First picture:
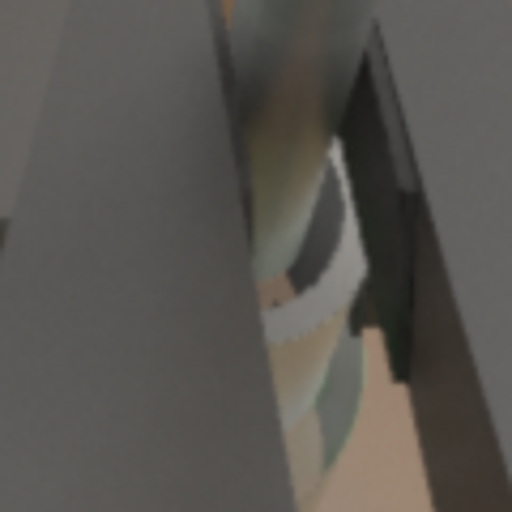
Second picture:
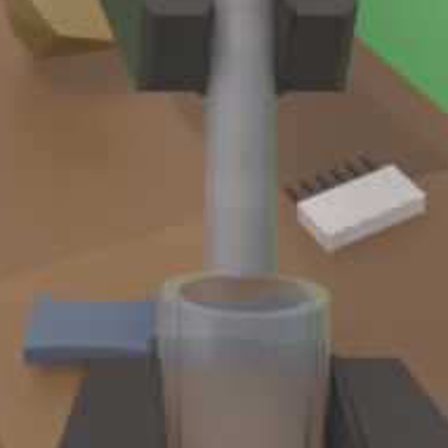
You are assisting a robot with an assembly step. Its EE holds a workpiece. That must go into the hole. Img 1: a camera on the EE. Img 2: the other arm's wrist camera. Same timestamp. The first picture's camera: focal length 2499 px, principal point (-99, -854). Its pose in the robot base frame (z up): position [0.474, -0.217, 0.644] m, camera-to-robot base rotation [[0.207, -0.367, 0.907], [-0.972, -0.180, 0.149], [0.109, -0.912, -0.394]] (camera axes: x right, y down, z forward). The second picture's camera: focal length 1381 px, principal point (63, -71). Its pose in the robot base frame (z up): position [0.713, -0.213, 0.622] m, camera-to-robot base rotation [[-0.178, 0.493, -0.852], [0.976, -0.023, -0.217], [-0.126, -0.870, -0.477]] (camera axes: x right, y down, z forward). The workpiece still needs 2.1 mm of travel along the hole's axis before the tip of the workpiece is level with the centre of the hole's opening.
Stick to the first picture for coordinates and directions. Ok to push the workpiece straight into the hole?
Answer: Yes. It's lined up and straight, so guide it straight in.
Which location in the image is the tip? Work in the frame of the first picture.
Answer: (247, 222)
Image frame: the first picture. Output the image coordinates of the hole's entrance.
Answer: (240, 200)
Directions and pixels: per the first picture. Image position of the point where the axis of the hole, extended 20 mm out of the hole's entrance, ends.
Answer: (265, 98)
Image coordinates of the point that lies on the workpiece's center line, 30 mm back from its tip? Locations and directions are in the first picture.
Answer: (288, 61)
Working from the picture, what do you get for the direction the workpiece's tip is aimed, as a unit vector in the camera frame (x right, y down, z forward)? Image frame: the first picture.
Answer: [0.03, 0.64, 0.77]
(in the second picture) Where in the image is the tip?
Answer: (239, 267)
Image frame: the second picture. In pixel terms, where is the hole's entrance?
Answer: (243, 292)
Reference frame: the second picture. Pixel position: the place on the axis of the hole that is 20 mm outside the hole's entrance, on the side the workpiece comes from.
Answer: (244, 105)
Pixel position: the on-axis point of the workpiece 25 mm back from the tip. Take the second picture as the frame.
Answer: (240, 36)
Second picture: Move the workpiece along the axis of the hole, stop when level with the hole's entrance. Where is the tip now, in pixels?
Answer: (239, 287)
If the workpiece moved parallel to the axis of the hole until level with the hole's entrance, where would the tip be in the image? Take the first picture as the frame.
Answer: (244, 232)
